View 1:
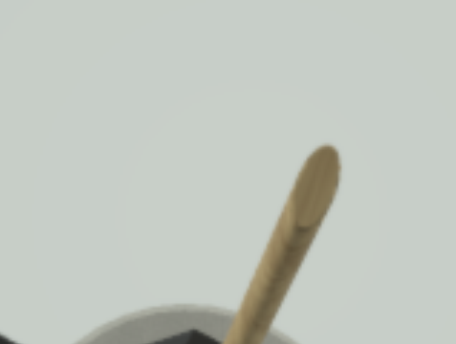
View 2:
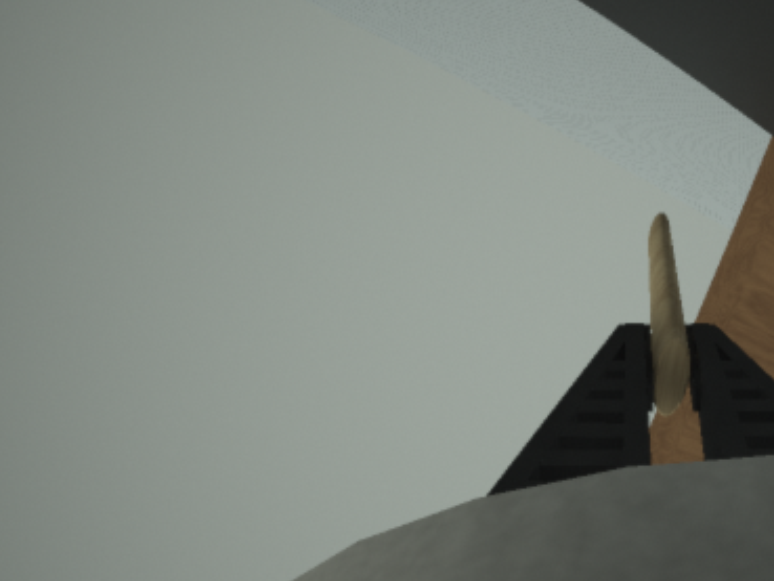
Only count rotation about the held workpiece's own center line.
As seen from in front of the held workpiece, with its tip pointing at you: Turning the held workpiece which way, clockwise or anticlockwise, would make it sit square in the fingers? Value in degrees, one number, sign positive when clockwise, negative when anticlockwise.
8
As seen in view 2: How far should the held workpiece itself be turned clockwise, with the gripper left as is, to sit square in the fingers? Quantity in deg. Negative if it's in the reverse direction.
-8
